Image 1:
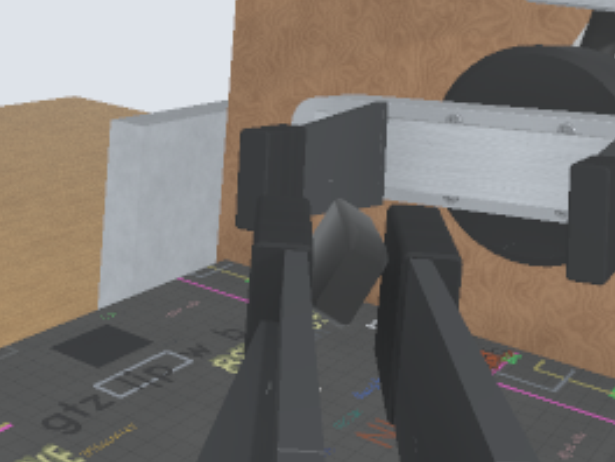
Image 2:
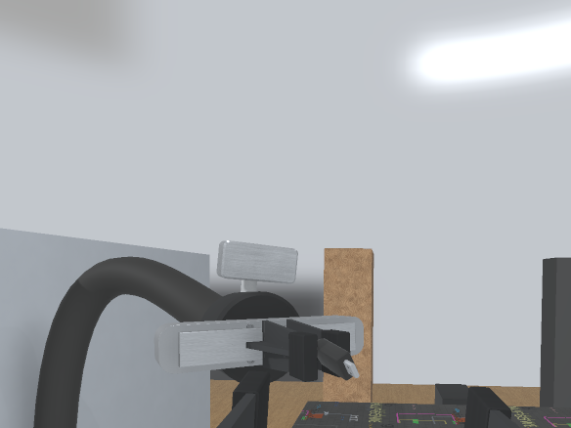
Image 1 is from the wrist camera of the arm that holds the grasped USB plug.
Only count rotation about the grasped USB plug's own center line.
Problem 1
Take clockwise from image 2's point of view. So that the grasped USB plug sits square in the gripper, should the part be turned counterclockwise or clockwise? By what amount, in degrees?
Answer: Clockwise, 28.6°
